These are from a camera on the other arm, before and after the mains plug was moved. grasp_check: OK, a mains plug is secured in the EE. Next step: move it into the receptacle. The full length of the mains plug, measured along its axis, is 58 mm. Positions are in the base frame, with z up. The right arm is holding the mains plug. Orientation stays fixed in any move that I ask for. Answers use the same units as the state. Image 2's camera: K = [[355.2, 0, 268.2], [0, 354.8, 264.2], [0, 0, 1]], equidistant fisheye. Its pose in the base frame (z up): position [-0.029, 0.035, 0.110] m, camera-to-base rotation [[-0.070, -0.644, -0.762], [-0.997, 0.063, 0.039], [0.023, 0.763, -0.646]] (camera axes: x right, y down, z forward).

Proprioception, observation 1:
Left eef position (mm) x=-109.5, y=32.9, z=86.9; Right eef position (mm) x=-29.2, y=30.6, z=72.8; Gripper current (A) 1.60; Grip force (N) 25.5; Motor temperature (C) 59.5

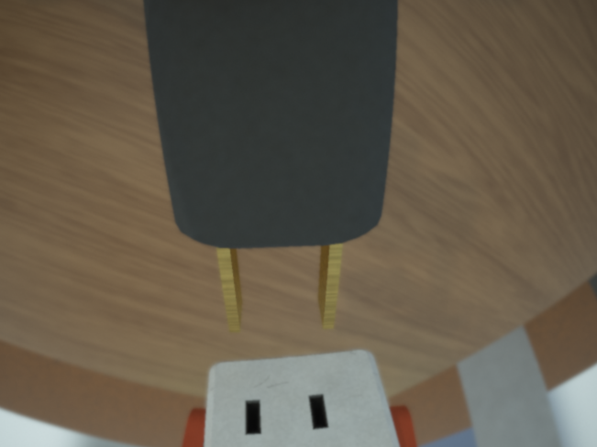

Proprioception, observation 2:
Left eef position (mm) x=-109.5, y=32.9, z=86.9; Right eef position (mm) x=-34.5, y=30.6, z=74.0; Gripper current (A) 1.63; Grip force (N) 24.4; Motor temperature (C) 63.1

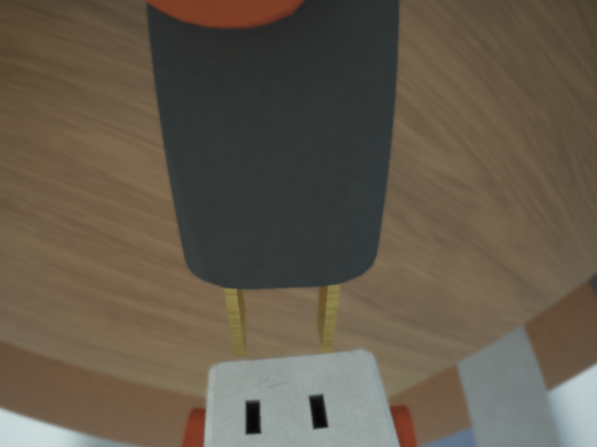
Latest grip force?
24.4 N
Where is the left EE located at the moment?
x=-109.5, y=32.9, z=86.9
